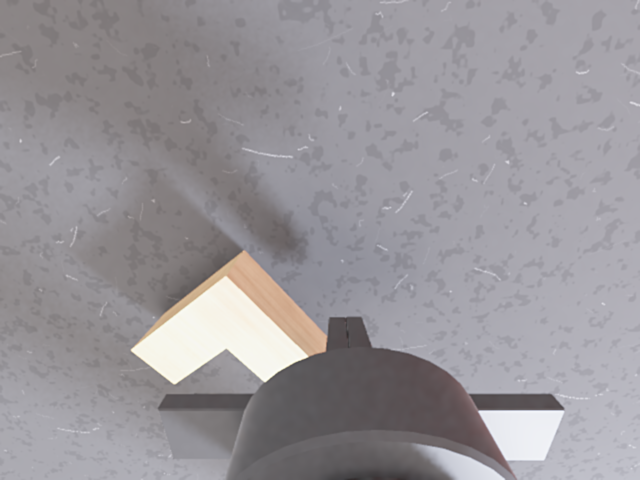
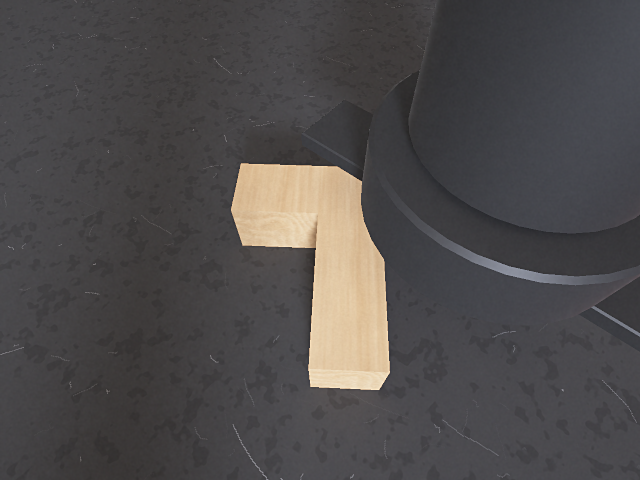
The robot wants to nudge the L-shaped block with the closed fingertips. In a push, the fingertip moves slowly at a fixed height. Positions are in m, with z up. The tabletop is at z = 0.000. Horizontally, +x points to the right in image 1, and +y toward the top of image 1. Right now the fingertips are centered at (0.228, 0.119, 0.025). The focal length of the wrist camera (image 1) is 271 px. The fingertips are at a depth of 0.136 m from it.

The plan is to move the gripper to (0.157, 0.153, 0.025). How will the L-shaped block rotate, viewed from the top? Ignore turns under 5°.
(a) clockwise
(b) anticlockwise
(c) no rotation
b

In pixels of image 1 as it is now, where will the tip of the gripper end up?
(192, 267)
